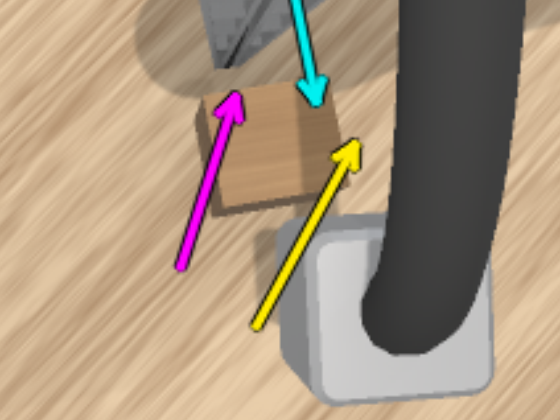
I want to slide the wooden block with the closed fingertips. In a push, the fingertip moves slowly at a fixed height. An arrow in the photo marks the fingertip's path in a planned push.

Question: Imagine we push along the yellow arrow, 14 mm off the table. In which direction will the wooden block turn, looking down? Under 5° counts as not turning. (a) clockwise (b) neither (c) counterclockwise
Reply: c
